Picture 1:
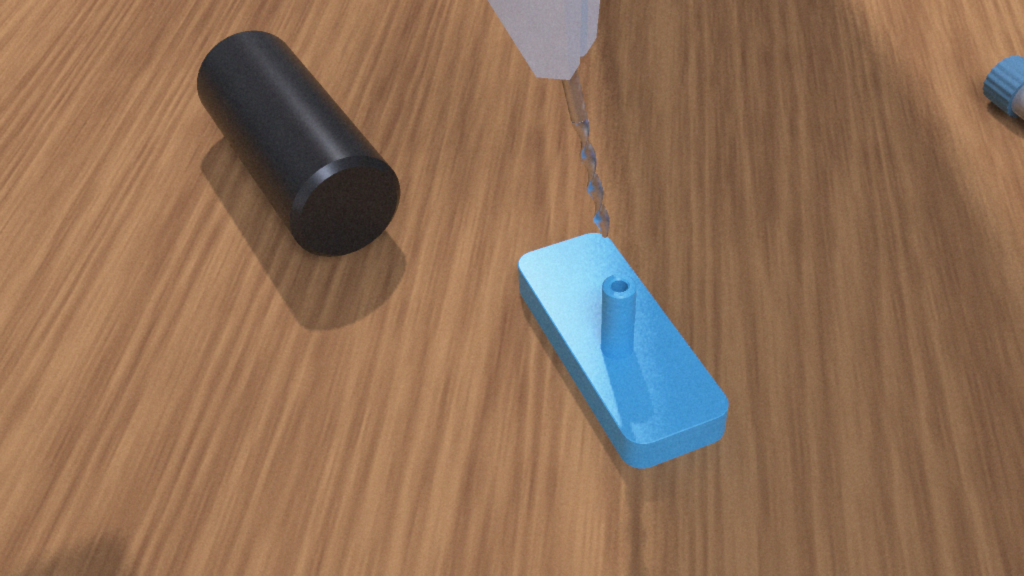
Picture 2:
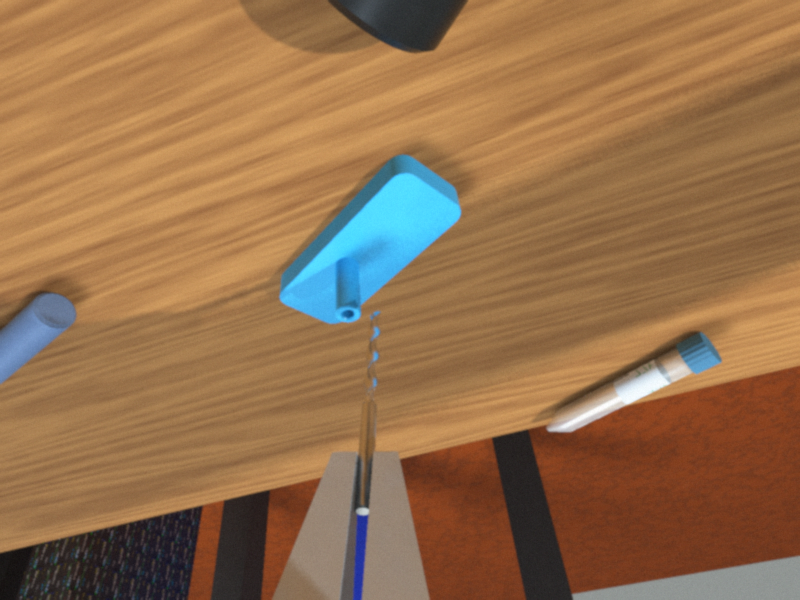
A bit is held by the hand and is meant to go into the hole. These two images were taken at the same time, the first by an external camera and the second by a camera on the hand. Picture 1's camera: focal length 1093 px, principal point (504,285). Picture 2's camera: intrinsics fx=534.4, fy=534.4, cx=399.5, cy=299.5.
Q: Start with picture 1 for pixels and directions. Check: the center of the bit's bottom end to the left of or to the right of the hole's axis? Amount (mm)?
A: left, 4 mm
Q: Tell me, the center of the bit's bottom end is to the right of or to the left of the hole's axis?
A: left
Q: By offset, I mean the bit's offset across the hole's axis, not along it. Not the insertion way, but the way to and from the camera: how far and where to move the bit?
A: 10 mm closer to the camera
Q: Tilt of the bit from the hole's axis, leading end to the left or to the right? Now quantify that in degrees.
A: right, 10°
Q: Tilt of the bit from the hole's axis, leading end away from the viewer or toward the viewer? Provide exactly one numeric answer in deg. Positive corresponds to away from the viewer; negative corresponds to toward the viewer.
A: 1
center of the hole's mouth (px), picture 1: (619,285)
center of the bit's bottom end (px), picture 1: (604,232)
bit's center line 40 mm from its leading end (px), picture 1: (572,87)
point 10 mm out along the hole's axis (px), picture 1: (620,251)
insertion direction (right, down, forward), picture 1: [0.05, 0.71, 0.70]
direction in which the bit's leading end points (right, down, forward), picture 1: [0.22, 0.69, 0.69]
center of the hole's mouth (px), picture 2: (348,315)
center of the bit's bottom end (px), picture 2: (375,314)
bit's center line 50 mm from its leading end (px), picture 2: (365,472)
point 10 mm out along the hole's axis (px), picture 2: (348,341)
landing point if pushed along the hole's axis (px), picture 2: (374,297)
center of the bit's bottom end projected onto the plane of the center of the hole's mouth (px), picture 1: (603,253)
